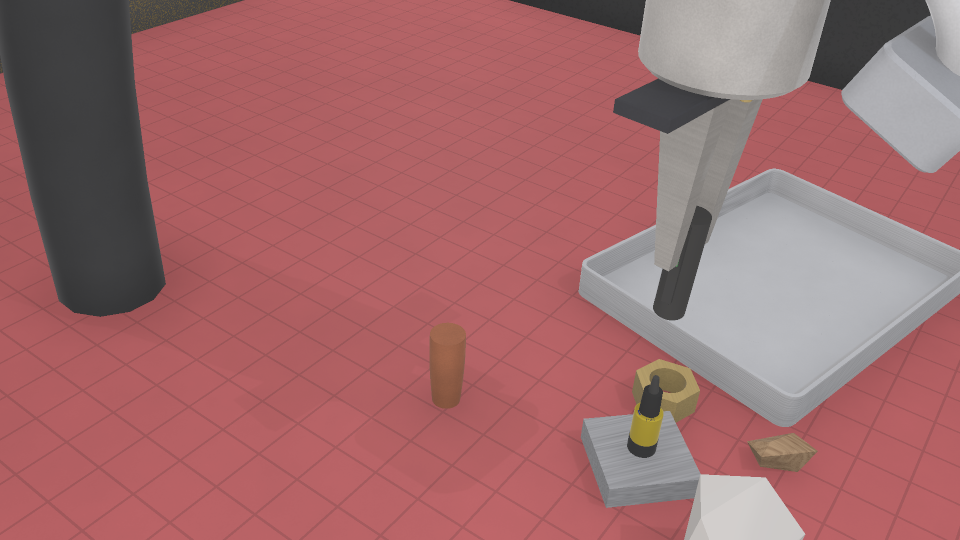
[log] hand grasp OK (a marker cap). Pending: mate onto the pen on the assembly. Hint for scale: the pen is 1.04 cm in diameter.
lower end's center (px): x=668, y=310
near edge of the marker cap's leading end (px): x=666, y=320
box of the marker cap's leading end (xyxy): [652, 299, 684, 320]
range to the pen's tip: 43.5 cm
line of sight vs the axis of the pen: 50°
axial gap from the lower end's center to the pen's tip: 34.2 mm
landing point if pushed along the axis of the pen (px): x=657, y=364
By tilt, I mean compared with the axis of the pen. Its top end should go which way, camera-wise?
Away from the camera.
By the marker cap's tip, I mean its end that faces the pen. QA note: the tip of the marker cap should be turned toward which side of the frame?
Right
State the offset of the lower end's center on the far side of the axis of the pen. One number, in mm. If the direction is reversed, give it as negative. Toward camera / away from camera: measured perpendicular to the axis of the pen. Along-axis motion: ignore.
9.6
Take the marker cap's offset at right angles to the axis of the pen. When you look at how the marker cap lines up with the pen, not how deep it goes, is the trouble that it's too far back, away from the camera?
Yes
